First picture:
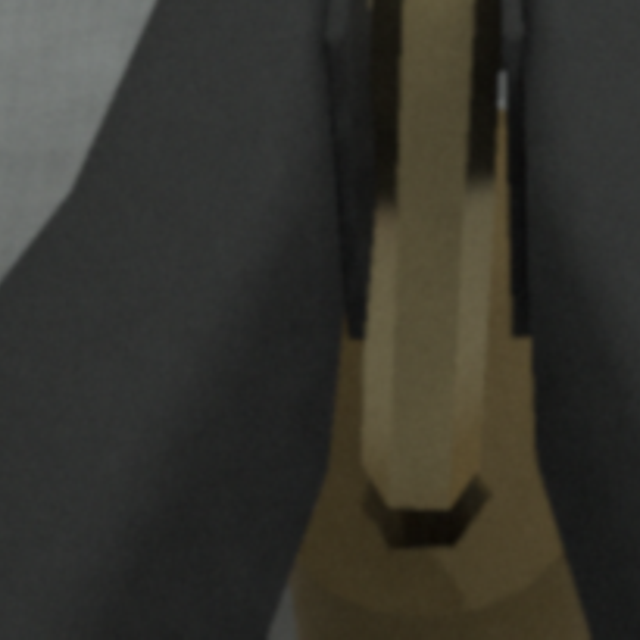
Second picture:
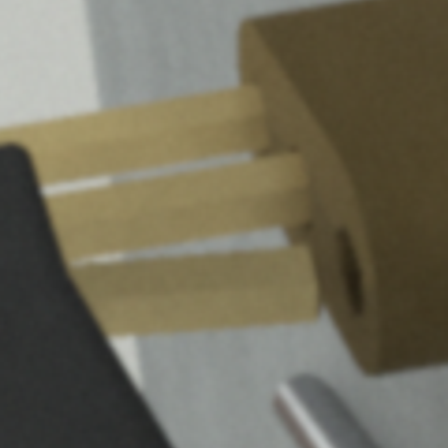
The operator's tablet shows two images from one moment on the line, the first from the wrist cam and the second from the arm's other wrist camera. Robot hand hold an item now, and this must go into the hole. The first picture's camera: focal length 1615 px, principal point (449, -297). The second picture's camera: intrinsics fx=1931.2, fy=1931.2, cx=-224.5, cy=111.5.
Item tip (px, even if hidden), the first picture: (420, 470)
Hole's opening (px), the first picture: (424, 497)
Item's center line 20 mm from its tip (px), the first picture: (428, 254)
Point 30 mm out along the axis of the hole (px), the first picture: (394, 173)
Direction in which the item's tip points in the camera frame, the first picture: [-0.04, 0.92, 0.39]
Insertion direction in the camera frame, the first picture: [0.06, 0.92, 0.39]
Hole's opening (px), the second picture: (350, 271)
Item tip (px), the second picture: (312, 283)
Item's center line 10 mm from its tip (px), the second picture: (208, 291)
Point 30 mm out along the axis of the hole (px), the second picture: (43, 322)
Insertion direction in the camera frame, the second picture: [0.98, -0.17, -0.07]
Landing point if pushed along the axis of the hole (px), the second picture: (353, 277)
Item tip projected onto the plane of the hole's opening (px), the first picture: (424, 509)
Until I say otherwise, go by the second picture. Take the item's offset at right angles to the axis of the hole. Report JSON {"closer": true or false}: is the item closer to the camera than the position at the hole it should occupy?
{"closer": true}
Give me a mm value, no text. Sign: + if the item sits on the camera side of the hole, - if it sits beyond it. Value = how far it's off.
0.9
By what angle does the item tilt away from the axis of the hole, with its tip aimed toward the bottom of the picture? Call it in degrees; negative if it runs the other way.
5
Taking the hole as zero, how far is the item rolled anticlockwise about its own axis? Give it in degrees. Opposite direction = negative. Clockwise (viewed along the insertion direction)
0
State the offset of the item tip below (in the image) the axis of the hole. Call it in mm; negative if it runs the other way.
0.5
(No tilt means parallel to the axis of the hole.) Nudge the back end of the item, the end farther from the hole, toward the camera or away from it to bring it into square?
Away from it
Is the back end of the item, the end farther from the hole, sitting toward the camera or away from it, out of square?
Toward the camera
